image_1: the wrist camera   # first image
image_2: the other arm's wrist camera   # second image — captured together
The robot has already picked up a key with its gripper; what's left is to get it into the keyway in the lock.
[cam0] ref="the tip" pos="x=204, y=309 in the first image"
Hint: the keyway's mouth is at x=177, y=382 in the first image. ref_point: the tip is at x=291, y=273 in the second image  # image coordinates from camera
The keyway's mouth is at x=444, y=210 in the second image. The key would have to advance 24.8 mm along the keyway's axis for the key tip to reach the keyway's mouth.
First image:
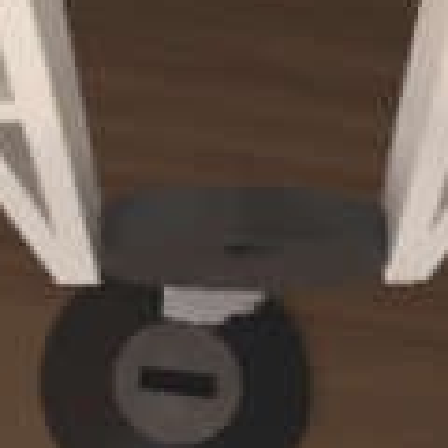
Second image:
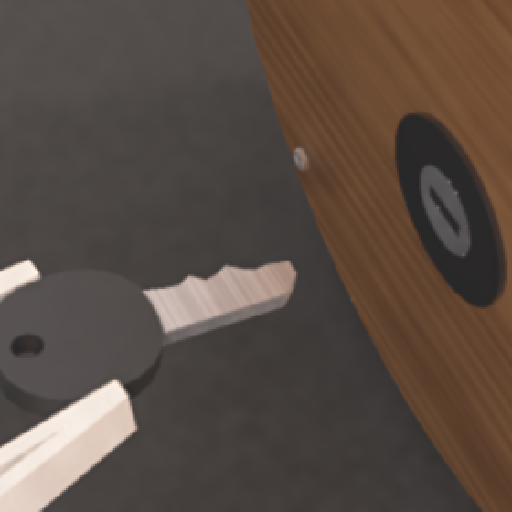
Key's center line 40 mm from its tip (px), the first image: x=258, y=215
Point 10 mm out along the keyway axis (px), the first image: x=187, y=353
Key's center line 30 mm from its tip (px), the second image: x=81, y=339
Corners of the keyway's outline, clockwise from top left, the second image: x=430, y=184, x=460, y=225, x=458, y=237, x=429, y=196
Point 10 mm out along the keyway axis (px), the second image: x=384, y=236
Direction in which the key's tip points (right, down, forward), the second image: [0.81, -0.15, 0.56]
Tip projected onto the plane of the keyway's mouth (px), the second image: x=444, y=207
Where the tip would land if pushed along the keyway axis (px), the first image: x=177, y=388

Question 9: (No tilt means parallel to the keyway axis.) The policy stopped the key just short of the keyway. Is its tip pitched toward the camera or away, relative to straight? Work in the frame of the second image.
Its tip is pitched away from the camera.

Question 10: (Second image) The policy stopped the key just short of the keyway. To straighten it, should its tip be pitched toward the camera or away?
Its tip should be pitched toward the camera.

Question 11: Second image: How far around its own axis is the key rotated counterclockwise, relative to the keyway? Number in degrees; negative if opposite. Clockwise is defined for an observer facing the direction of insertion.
+6

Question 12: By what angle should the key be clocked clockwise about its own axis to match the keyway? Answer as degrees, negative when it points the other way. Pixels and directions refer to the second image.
+6

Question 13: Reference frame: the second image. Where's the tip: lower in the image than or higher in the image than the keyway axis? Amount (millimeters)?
Higher, 0.5 mm

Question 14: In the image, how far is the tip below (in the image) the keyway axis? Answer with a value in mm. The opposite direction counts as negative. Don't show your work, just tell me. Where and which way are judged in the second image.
-0.5

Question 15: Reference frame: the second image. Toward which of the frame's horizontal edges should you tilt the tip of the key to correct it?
Toward the top edge

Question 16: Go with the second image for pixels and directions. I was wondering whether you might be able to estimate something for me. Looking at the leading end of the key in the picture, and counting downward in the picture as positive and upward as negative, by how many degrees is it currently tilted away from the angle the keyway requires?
+6°

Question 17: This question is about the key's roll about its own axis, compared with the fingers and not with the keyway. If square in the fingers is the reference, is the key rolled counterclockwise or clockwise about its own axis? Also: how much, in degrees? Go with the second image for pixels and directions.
Clockwise, 2°

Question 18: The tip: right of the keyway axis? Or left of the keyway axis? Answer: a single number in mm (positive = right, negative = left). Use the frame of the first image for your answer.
+0.2

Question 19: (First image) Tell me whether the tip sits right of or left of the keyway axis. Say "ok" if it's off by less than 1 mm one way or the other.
ok
